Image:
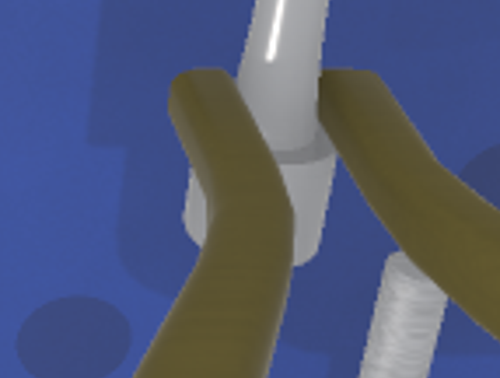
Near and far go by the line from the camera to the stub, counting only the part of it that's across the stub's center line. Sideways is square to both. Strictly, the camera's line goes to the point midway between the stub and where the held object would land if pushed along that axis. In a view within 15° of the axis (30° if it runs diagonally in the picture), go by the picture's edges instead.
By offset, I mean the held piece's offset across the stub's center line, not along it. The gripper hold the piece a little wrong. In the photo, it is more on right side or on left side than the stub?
Left side
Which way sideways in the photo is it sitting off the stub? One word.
left
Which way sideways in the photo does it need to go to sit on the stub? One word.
right
